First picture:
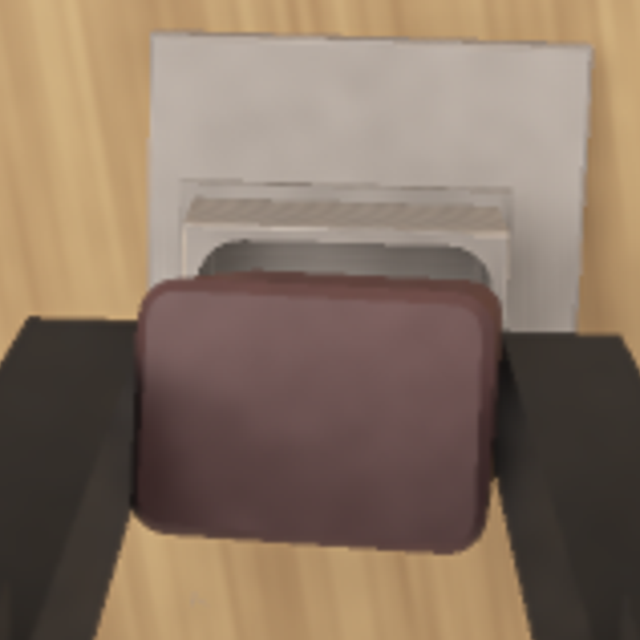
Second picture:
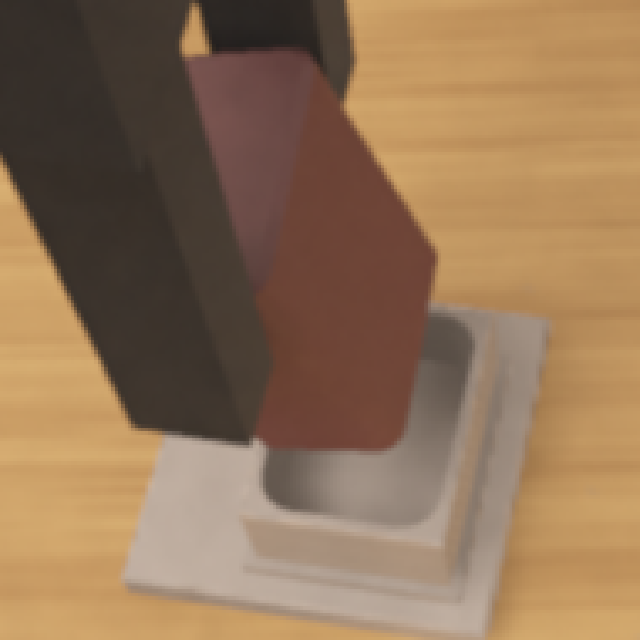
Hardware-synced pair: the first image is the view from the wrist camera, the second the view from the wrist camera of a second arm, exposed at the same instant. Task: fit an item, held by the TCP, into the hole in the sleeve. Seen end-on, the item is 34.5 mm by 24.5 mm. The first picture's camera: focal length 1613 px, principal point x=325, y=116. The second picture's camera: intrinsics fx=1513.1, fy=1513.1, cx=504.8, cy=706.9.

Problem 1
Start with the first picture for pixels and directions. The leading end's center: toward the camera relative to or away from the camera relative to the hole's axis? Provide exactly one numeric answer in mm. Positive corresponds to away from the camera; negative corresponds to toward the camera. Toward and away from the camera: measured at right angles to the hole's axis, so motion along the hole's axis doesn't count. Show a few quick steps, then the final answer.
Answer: The first picture: leading end at x=359, y=374, hole at x=342, y=348
The second picture: leading end at x=349, y=347, hole at x=368, y=410
Let g be the gap along the axis, d the offset away from the first picture's camera, and s the offset to the right in the first picture
s ≈ 2.0 mm
In the first picture it looks 3.2 mm out along the axis: 0.32 g + 0.95 d - 0.01 s = 3.2
In the second picture it looks 9.6 mm out along the axis: 0.52 g - 0.3 d + 0.8 s = 9.6
Solving: g = 14.5 mm, d = -1.5 mm
Answer: -1.5
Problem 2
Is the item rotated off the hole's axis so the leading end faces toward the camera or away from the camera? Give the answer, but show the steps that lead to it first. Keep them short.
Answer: Leading end at x=359, y=374
30 mm back along its center line: x=329, y=398
If it were straight, that would be at x=362, y=471
The difference has a component of 69.2 px toward the camera
At about 9.07 px/mm, that's 69.2 / 9.07 = 7.6 mm
Its rear end leans asin(7.6 / 30) = 15° that way, so its leading end points away from the camera
Answer: Away
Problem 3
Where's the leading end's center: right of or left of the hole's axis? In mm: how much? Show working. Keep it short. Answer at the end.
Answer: Leading end at x=359, y=374, hole at x=342, y=348
Gap along the axis ≈ 14.5 mm
Pushed straight in, it lands at x=357, y=338
Its miss has a component of 15.2 px right
Scale that way ≈ 7.59 px/mm
Offset = 15.2 / 7.59 = 2.0 mm
Answer: Right, 2.0 mm
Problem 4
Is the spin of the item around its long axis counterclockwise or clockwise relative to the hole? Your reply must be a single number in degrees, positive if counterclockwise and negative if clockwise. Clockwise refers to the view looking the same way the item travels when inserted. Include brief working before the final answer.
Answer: Across its leading end, its midline runs from x=355, y=465 to x=362, y=284
Matched to the hole, that would run from x=355, y=465 to x=362, y=284
So it's rolled about 0°
Answer: 0
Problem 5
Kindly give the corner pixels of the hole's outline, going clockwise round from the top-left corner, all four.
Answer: x=197, y=238, x=495, y=247, x=484, y=456, x=193, y=448
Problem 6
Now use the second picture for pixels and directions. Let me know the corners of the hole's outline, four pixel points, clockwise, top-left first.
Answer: x=308, y=295, x=481, y=319, x=433, y=533, x=252, y=505
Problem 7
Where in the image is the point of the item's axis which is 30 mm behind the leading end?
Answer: x=260, y=241
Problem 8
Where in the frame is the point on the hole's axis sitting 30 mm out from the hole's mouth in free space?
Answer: x=343, y=298
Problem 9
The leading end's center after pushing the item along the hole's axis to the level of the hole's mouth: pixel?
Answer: x=362, y=398
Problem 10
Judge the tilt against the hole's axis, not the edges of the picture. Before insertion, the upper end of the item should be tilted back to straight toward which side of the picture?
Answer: Right
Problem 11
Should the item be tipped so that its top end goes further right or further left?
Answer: right
